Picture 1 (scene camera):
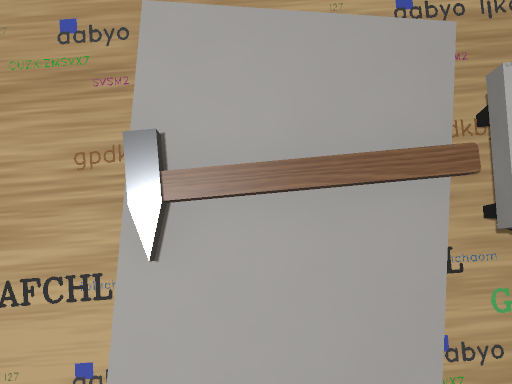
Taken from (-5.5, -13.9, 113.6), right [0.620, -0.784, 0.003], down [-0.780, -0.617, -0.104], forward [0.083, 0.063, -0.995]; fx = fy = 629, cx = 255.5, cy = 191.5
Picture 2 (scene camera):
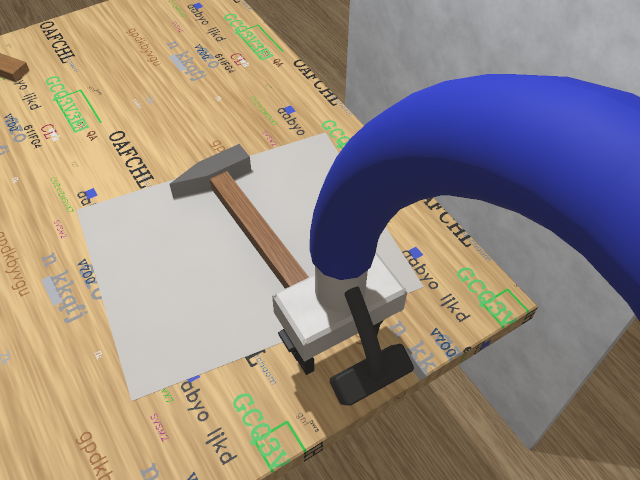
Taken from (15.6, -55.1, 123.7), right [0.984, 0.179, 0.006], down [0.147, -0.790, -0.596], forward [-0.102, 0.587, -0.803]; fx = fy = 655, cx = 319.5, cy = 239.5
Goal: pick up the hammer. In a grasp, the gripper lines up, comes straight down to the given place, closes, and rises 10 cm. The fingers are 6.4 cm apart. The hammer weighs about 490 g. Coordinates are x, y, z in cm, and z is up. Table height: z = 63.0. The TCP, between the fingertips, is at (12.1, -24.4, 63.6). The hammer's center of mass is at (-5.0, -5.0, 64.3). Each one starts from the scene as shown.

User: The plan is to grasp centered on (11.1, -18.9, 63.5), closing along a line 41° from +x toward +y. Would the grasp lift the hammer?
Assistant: No

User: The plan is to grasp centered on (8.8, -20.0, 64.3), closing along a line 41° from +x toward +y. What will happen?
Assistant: It swings in the fingers, since they grip too far from its center of mass.

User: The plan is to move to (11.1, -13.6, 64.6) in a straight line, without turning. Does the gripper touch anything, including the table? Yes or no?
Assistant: Yes

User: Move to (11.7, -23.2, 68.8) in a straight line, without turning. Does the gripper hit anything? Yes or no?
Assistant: No

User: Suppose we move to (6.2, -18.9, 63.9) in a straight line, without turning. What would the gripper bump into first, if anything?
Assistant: Nothing
